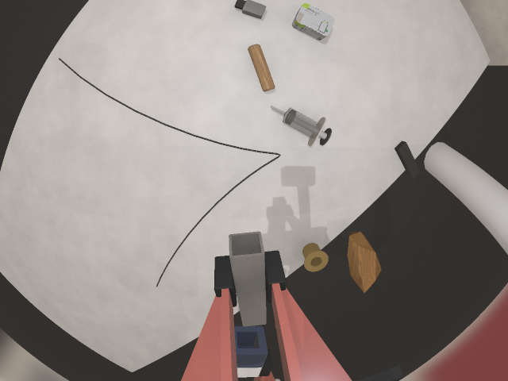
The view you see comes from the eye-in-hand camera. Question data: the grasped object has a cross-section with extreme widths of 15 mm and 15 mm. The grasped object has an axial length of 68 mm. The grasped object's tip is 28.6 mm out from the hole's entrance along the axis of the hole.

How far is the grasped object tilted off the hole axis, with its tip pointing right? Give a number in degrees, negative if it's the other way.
9
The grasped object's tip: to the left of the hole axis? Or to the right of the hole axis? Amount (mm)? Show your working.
Tip at (253, 315), hole at (247, 339)
Gap along the axis ≈ 28.6 mm
Pushed straight in, it lands at (247, 339)
Its miss has a component of 0.0 px left
Scale that way ≈ 1.39 px/mm
Offset = 0.0 / 1.39 = 0.0 mm
So: 0.0 mm
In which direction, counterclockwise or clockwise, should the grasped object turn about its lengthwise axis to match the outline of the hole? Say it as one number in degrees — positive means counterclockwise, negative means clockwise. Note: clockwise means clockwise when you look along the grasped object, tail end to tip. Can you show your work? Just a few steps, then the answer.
Across its tip, its midline runs from (242, 316) to (265, 314)
Matched to the hole, that would run from (242, 316) to (265, 314)
So it's rolled about 0°
So: 0
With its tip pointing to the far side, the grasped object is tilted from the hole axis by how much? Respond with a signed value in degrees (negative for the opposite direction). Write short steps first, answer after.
Tip at (253, 315)
50 mm back along its center line: (248, 268)
If it were straight, that would be at (267, 254)
The difference has a component of 14.3 px to the near side
At about 1.13 px/mm, that's 14.3 / 1.13 = 12.7 mm
Its tail end leans asin(12.7 / 50) = 15° that way, so its tip points to the far side
So: 15
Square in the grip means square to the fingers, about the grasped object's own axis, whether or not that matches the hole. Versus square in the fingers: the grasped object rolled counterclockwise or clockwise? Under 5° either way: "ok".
ok
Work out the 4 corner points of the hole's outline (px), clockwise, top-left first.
(236, 331), (257, 331), (259, 348), (237, 348)
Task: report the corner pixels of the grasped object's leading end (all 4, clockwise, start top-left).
(241, 307), (263, 304), (266, 324), (242, 326)
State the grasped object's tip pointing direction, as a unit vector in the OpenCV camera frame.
[0.06, 0.85, 0.53]
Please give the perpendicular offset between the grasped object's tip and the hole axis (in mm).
0.1 mm
